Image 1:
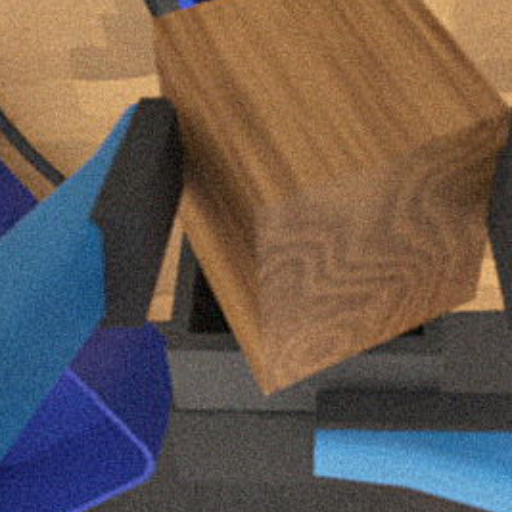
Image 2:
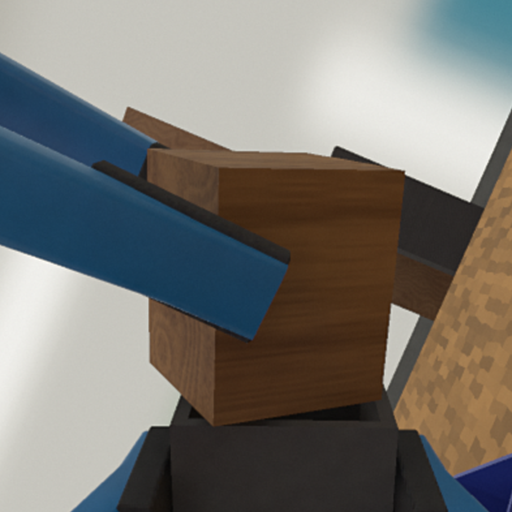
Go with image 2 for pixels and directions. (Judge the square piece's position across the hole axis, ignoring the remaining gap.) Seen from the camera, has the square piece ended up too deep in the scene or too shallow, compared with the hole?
Too shallow

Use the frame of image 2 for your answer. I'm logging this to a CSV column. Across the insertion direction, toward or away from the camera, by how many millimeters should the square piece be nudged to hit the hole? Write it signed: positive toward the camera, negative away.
-2

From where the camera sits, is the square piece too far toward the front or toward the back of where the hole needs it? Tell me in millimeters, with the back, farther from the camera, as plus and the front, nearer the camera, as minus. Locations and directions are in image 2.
-2 mm

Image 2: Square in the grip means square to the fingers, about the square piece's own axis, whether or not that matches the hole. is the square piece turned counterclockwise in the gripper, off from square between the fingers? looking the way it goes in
yes

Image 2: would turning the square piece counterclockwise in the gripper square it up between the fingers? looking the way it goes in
no

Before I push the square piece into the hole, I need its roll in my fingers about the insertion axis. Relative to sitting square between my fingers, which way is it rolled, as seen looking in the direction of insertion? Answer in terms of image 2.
Counterclockwise

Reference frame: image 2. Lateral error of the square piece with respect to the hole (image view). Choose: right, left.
Left

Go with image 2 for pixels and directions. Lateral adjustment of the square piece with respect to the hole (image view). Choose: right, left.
Right

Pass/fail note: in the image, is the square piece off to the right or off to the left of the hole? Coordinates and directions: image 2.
Off to the left

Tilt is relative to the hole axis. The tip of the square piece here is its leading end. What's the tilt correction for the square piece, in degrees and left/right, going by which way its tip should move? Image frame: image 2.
2° right

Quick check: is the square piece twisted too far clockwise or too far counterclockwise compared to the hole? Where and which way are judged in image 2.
counterclockwise
